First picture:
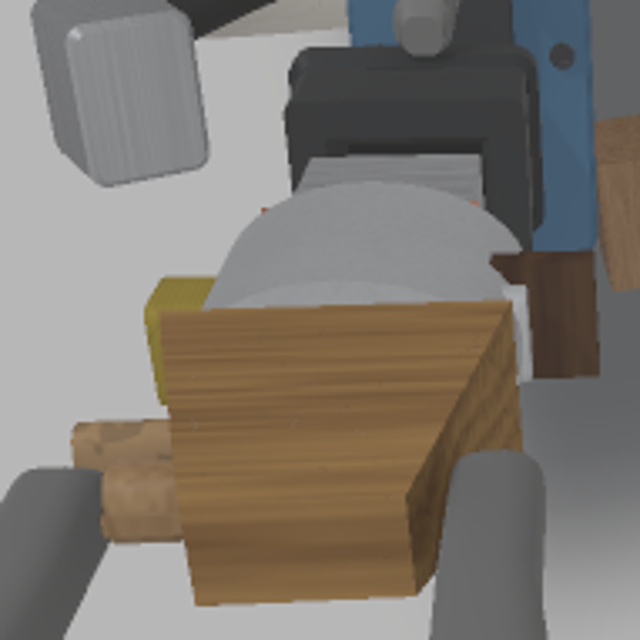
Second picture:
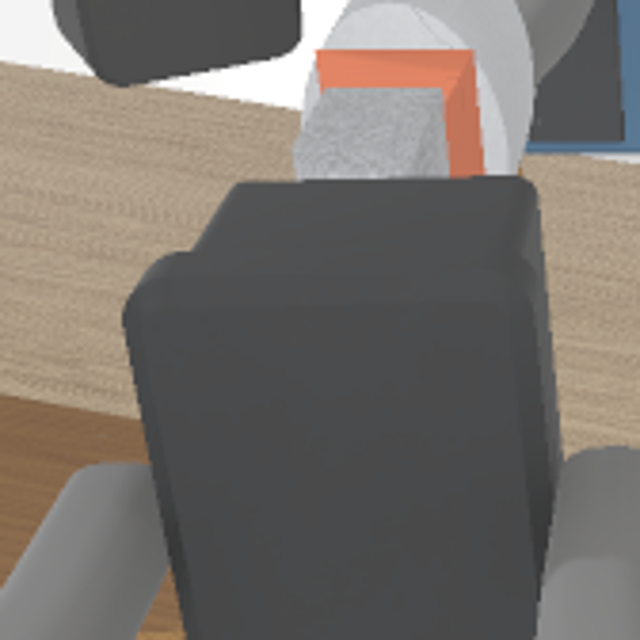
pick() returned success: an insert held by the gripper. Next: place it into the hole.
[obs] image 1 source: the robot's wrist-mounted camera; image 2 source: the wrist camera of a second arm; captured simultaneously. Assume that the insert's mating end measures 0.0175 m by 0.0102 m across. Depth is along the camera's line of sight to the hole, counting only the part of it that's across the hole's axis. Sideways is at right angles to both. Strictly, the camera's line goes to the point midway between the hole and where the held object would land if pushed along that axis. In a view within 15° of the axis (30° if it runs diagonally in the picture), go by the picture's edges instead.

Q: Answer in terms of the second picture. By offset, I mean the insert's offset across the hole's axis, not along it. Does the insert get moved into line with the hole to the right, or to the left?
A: right
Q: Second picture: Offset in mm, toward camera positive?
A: -4.3 mm
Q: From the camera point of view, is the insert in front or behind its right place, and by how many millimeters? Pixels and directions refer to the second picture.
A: Behind, 4.3 mm
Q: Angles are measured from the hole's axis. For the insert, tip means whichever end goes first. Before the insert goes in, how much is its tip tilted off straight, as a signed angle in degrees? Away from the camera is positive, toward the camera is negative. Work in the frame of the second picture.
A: +2°
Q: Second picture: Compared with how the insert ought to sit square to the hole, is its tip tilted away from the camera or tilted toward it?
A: Away from the camera
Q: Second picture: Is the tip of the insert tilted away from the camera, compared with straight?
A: Yes
